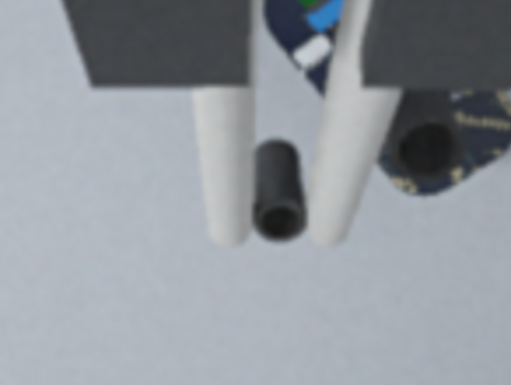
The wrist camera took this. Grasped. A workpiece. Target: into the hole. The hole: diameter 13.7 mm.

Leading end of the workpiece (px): [275, 159]
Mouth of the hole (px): [428, 150]
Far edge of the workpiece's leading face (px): [281, 179]
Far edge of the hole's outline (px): [432, 175]
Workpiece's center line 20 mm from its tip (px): [279, 212]
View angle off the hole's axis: 33°
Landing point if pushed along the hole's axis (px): [275, 156]
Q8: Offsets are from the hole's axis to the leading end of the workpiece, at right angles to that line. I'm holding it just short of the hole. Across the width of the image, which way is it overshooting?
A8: To the left.
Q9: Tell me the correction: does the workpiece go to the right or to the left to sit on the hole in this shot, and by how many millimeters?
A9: To the right, 34 millimeters
